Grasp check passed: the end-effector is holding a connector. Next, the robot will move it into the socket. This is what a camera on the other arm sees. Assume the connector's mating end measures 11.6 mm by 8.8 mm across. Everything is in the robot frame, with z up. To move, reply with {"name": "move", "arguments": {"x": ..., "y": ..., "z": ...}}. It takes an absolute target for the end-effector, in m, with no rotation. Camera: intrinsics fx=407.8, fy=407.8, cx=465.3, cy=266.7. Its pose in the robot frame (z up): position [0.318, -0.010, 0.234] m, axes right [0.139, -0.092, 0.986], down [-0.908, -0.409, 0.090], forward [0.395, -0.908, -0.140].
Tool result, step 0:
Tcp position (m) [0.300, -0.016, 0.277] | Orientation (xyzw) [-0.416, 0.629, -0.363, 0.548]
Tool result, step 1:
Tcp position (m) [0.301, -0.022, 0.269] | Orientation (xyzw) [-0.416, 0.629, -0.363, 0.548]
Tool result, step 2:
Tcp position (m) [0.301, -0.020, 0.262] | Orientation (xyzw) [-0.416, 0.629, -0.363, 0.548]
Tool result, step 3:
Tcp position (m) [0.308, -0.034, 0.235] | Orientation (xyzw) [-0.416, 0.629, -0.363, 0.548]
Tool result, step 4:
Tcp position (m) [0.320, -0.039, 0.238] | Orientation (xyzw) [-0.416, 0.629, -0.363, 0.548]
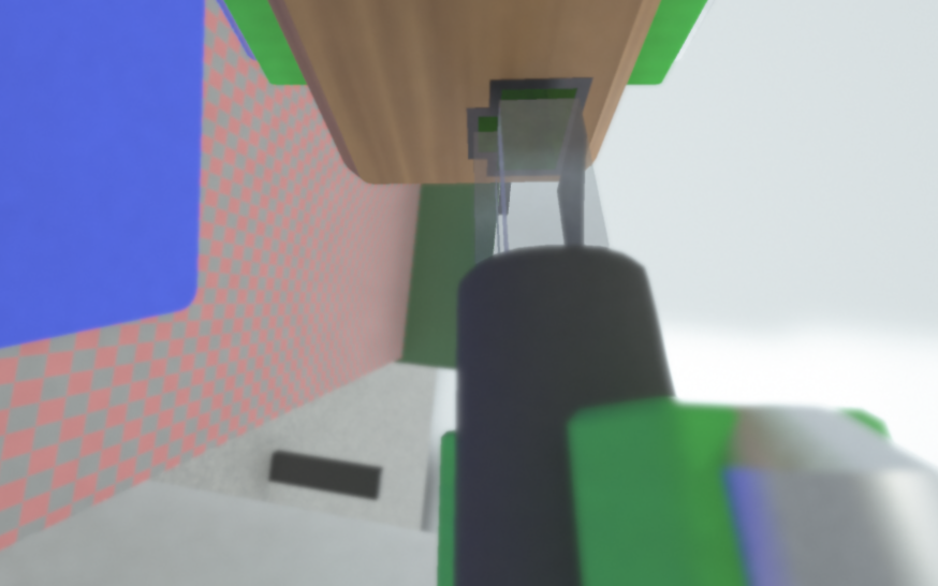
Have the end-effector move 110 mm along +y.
{"name": "move", "arguments": {"x": 0.320, "y": 0.071, "z": 0.238}}
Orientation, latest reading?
[-0.416, 0.629, -0.363, 0.548]
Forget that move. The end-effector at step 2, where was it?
[0.301, -0.020, 0.262]
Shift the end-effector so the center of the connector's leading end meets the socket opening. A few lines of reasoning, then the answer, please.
Now at [0.320, -0.039, 0.238]
Move by [0.005, -0.003, 0.000]
x: 0.320 + 0.005 = 0.325
y: -0.039 - 0.003 = -0.042
z: 0.238 + 0.000 = 0.238
Answer: {"name": "move", "arguments": {"x": 0.325, "y": -0.042, "z": 0.238}}
